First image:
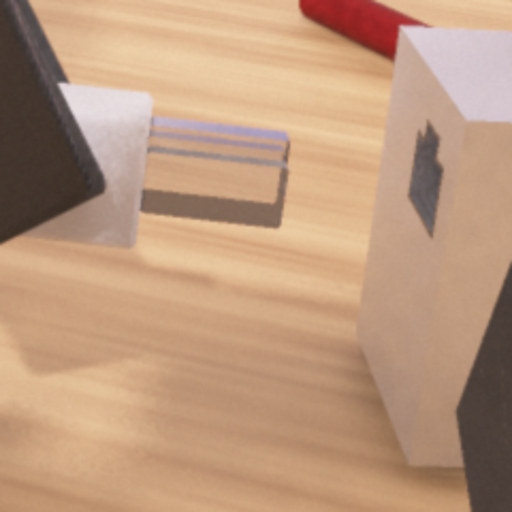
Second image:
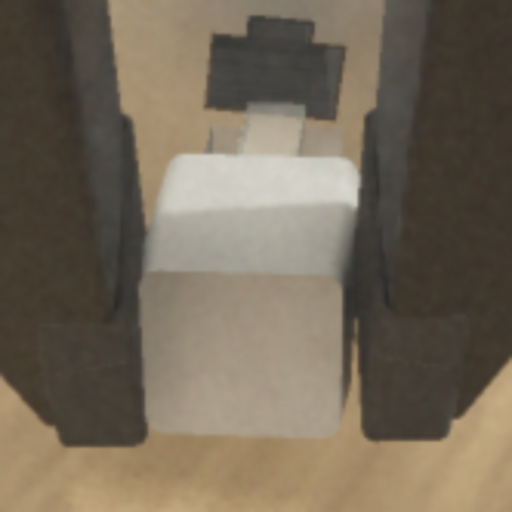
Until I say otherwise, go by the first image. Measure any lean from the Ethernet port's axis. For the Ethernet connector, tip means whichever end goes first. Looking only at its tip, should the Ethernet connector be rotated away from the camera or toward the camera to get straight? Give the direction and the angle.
Away from the camera, 5°
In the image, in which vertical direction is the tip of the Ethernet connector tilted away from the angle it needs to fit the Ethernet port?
Down
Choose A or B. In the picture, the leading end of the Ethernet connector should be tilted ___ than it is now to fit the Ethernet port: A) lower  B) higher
B
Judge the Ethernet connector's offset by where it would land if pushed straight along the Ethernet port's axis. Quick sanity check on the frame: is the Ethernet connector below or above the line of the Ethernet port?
Below
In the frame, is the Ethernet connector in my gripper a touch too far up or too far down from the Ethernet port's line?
down
